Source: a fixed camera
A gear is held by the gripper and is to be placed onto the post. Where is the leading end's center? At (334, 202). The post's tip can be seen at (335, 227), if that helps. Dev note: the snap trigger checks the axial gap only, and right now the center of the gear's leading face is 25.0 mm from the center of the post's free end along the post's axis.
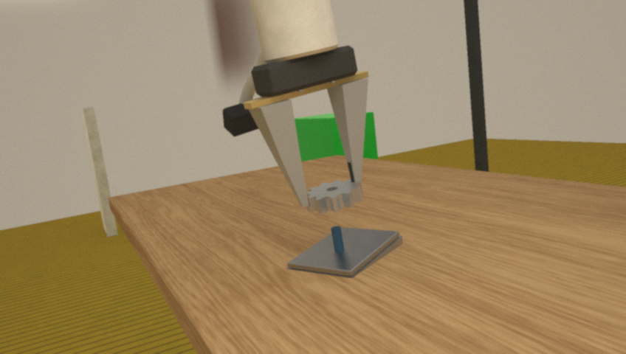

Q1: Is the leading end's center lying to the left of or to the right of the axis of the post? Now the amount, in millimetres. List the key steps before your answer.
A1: Leading end at (334, 202), post at (335, 227)
Gap along the axis ≈ 25.0 mm
Pushed straight on, it lands at (338, 226)
Its miss has a component of 3.3 px right
Scale that way ≈ 1.02 px/mm
Offset = 3.3 / 1.02 = 3.2 mm
=> 3.2 mm right
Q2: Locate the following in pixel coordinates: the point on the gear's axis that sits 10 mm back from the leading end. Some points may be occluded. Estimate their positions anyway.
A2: (332, 192)
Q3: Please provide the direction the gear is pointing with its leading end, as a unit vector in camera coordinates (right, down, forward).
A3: [0.21, 0.94, 0.26]
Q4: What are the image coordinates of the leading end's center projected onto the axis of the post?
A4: (331, 203)
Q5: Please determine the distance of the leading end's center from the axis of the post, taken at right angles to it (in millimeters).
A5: 3.8
